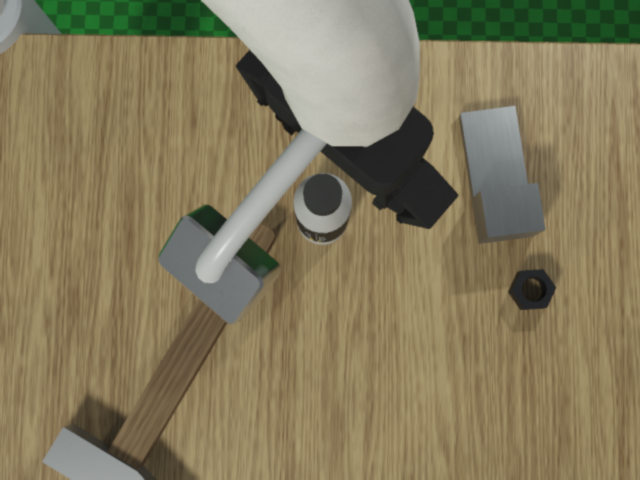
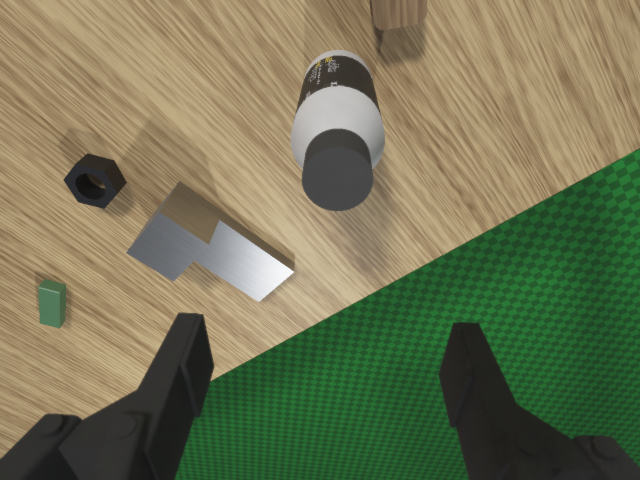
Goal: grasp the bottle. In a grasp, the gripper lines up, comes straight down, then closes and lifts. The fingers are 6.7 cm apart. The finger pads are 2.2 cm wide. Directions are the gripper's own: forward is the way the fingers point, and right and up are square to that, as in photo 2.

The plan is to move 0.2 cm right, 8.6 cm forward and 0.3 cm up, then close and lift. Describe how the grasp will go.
It's held firmly, and lifts cleanly.

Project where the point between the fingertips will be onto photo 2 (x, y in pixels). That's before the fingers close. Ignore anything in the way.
(336, 188)

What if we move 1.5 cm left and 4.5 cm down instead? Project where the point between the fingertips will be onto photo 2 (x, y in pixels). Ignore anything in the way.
(281, 430)

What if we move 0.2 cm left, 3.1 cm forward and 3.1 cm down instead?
(322, 335)

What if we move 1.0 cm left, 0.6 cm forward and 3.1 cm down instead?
(296, 390)

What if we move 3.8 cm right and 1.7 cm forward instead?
(448, 307)

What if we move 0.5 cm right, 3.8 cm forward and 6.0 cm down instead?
(338, 368)

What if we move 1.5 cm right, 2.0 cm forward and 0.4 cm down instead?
(373, 306)

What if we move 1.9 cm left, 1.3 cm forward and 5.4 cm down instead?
(274, 410)

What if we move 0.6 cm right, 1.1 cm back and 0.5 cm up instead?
(350, 367)
